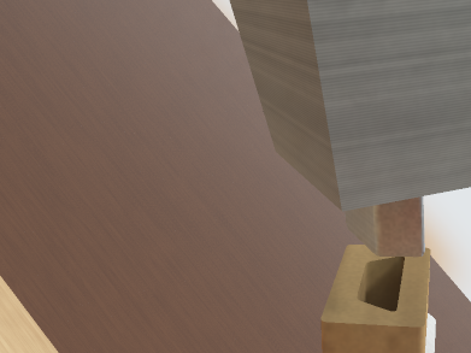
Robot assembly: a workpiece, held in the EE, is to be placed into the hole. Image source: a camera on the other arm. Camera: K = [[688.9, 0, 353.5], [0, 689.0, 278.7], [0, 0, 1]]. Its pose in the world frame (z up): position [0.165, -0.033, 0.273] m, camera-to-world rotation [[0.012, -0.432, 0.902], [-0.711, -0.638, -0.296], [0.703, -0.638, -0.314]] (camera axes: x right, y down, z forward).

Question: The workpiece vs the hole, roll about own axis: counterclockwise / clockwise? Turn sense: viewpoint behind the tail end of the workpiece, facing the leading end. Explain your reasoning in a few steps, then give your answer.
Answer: Across its leading end, its midline runs from (361, 241) to (397, 234)
Matched to the hole, that would run from (360, 238) to (398, 237)
So it's rolled about 27° counterclockwise
Answer: Counterclockwise
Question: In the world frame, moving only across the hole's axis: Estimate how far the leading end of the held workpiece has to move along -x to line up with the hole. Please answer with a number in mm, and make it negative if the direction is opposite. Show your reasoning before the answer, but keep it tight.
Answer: Move right ≈ 0.3 mm, along [-0.03, -0.71, 0.71]
Move farther from the camera ≈ 3.3 mm, along [1.00, -0.02, 0.02]
x: 0.3 × -0.03 + 3.3 × 1.0 = 3.3 mm
Answer: -3.3
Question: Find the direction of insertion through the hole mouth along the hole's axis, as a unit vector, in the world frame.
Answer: [0.00, -0.71, -0.71]
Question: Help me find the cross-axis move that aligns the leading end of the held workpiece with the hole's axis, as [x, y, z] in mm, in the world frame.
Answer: [3.3, -0.3, 0.3]
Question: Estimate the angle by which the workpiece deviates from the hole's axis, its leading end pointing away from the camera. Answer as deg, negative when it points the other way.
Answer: 0
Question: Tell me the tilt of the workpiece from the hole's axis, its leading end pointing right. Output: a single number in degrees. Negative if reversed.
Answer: 4
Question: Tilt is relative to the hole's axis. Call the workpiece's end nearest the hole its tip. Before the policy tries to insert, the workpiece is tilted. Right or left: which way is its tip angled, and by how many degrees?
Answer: Right, 4 degrees
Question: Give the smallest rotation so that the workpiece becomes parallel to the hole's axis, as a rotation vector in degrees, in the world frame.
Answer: [4, 0, 0]
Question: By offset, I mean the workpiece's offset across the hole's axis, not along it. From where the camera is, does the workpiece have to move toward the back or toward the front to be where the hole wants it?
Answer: back
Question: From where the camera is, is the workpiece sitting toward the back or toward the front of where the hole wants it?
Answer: front
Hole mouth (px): (381, 280)
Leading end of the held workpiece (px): (379, 237)
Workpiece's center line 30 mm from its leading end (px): (365, 15)
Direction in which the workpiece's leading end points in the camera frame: [0.07, 0.90, 0.42]
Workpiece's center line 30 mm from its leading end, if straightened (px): (381, 15)
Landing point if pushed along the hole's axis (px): (378, 290)
